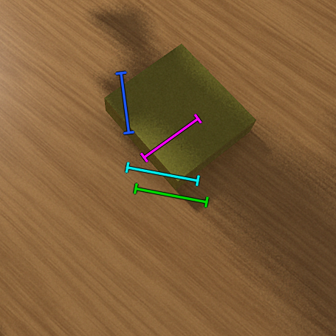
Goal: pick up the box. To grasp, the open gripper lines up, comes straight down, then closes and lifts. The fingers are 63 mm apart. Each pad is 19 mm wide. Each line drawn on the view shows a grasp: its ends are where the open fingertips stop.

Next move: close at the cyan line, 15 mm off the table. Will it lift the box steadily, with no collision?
No
